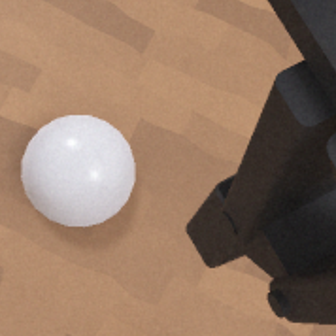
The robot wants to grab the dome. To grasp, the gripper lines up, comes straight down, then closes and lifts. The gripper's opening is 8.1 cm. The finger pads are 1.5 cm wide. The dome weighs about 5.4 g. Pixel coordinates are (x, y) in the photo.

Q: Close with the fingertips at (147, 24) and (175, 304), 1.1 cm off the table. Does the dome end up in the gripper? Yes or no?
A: No
